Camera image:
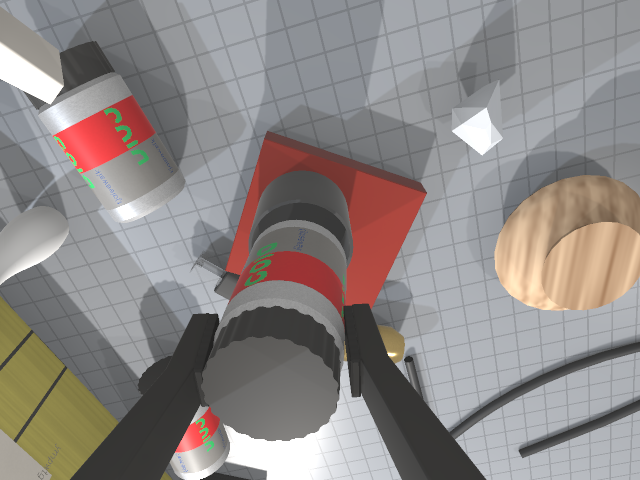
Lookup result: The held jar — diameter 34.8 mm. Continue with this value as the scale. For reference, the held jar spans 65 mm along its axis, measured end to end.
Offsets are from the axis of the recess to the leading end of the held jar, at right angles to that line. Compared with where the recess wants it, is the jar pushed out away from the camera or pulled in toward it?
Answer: Pulled in
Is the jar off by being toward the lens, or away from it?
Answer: Toward the lens, 1 mm.
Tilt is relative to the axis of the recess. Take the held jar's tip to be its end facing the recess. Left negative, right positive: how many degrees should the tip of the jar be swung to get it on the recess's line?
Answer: -4°
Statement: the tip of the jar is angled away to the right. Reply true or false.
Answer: true
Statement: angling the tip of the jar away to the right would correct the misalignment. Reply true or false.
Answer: false
